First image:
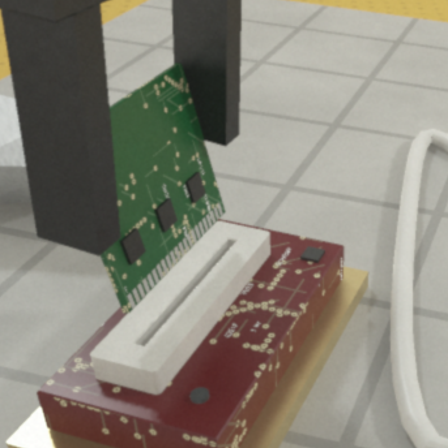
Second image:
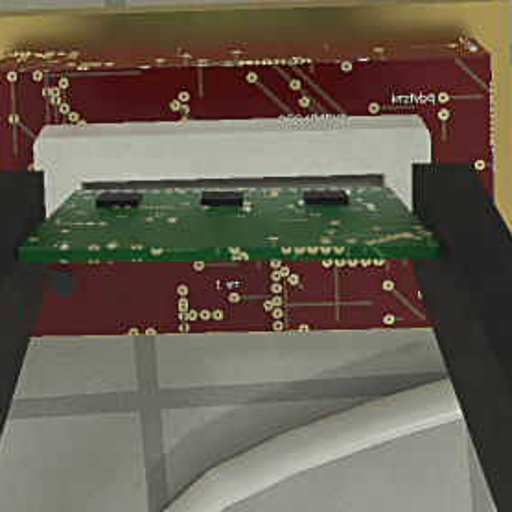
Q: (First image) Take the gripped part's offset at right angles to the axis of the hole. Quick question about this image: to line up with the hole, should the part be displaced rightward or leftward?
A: It should be displaced rightward.
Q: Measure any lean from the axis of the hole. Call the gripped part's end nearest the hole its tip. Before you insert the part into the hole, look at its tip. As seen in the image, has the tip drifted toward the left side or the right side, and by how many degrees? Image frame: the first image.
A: The right side, 10 degrees
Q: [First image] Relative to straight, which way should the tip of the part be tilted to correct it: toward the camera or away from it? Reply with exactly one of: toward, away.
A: away
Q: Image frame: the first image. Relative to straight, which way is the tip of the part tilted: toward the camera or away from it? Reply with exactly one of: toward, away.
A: toward
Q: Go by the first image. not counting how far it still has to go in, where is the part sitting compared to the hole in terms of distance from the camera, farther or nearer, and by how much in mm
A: farther, 1 mm
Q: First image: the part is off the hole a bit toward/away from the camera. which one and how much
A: away, 1 mm
